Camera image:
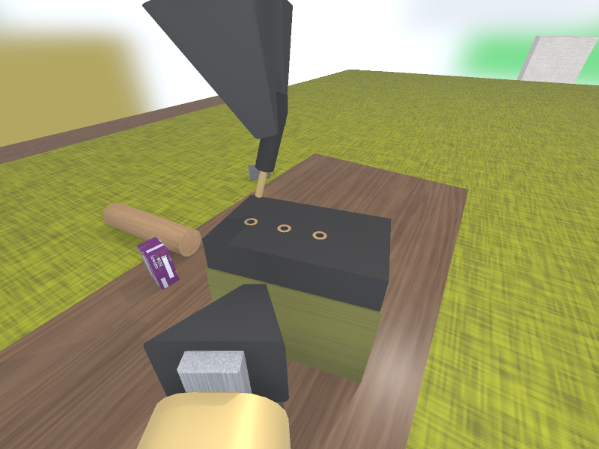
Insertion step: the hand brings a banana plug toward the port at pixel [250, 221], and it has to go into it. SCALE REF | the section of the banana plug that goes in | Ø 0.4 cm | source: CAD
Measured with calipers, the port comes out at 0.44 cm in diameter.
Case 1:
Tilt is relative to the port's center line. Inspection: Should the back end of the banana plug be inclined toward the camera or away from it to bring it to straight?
The back end should be inclined 4.1° away from the camera.
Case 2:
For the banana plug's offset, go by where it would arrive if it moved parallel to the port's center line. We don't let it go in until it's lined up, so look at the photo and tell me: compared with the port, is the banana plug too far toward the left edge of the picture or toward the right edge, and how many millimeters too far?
Toward the right edge, 5.2 mm
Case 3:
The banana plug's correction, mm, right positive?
-5.2 mm
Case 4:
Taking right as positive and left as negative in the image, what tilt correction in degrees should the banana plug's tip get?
13.7°
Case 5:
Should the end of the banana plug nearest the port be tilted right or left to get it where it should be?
right
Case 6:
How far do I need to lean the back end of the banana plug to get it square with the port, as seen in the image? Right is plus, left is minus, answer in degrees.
-13.7°
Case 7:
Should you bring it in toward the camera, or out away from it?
In toward the camera
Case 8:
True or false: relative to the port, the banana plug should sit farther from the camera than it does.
False
